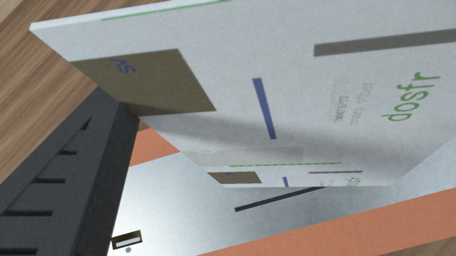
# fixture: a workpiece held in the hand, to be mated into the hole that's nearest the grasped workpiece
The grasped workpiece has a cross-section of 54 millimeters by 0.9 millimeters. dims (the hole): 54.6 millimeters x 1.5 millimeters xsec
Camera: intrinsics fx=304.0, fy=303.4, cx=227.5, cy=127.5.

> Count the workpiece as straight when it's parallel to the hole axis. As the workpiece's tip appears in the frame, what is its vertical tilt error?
Tip tilted down

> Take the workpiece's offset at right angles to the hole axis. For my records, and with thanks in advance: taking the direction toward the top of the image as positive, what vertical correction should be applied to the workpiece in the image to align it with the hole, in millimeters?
-1.6 mm

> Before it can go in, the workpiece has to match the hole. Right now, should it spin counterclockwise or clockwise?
counterclockwise

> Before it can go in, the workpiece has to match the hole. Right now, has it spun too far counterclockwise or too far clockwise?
clockwise

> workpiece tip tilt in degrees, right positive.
5.0

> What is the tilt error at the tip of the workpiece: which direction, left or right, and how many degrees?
Right, 5.0°

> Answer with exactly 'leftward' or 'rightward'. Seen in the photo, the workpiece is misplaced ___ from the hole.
leftward

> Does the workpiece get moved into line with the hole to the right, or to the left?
right
